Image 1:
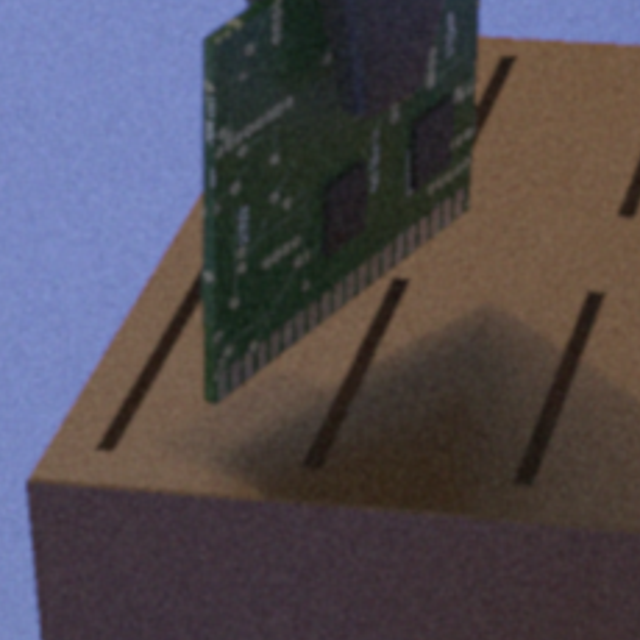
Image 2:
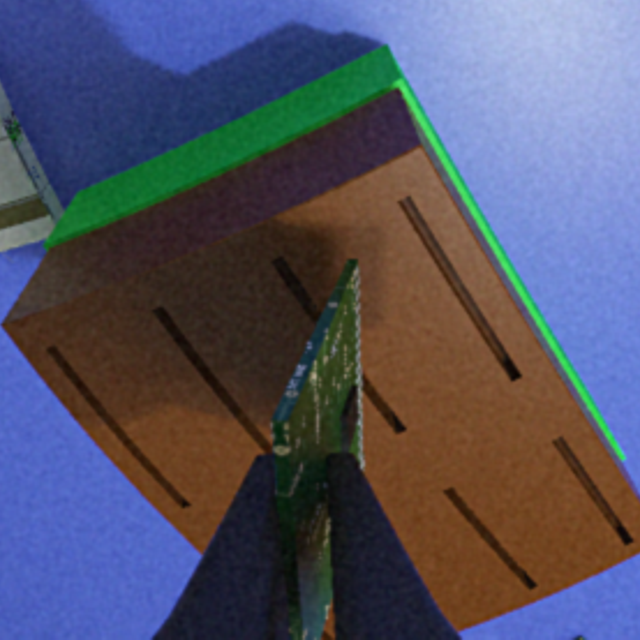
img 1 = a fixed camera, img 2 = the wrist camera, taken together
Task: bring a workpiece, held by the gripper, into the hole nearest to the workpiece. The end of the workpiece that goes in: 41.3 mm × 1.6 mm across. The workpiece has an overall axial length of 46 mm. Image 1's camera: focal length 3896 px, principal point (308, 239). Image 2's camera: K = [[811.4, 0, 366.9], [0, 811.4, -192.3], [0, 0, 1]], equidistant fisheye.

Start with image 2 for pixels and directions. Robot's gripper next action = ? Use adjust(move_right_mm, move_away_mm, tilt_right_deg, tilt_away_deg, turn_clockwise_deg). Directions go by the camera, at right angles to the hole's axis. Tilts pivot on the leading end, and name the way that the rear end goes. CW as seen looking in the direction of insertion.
adjust(-1.8, 0.3, 11, 8, -27)
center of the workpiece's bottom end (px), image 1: (340, 303)
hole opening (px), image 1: (358, 368)
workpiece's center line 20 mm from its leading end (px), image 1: (344, 153)
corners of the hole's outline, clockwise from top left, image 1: (392, 277), (411, 278), (320, 469), (300, 467)
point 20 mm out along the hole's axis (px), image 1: (350, 197)
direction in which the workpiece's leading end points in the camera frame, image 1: [-0.02, 0.76, 0.65]
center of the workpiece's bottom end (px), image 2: (356, 377)
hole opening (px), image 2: (342, 353)
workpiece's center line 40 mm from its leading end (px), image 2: (301, 537)
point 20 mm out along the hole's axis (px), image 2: (349, 430)
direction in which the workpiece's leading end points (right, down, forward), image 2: [0.13, 0.18, 0.97]
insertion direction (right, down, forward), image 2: [-0.07, 0.05, 1.00]
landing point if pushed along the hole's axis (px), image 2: (353, 351)
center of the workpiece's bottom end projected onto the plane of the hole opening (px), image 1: (343, 365)
